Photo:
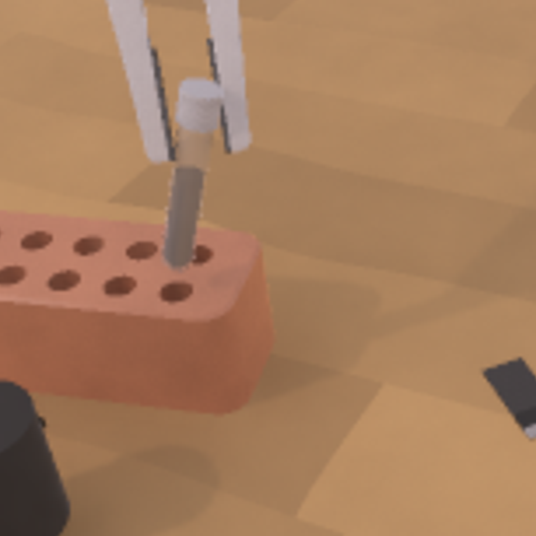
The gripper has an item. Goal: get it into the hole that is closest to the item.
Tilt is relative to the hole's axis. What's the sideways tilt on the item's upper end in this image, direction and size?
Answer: Right, 16.4°
